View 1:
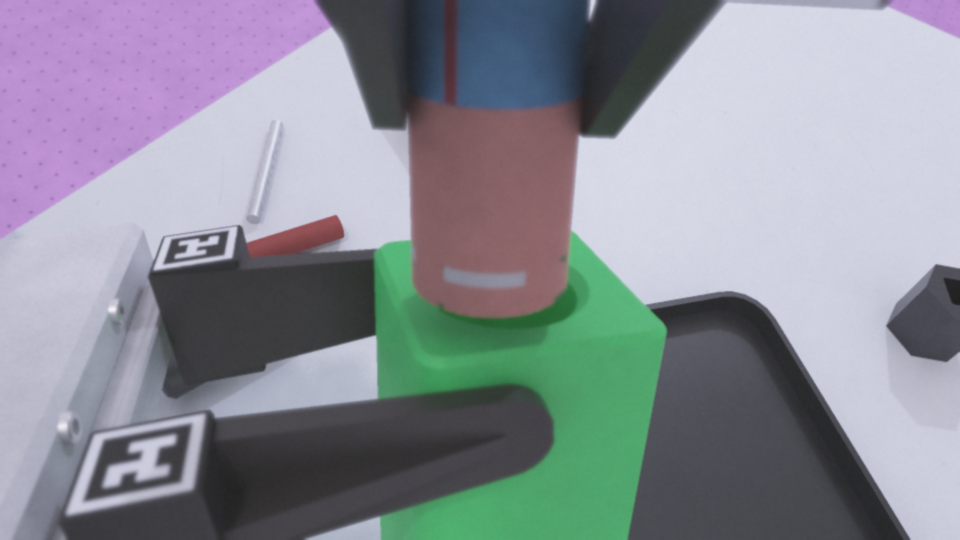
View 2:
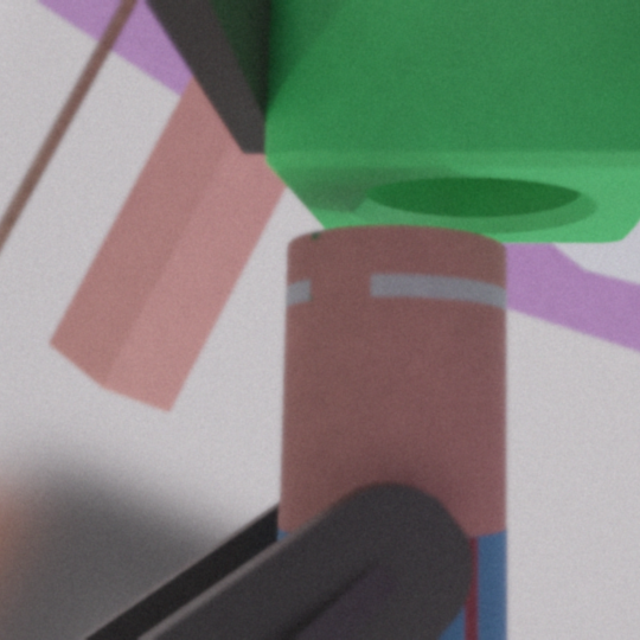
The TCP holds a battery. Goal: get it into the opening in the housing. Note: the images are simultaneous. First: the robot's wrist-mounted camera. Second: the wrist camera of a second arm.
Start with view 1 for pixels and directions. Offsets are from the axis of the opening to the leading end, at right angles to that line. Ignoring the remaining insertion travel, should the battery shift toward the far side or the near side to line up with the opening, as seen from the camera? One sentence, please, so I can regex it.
It should shift toward the far side.
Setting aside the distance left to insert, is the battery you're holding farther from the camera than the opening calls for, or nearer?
Nearer
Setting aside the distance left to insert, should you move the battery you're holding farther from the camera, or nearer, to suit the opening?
Farther
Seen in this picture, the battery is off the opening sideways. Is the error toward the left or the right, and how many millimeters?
Toward the left, 2.7 mm
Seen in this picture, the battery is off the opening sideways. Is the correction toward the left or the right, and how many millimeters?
Toward the right, 2.7 mm
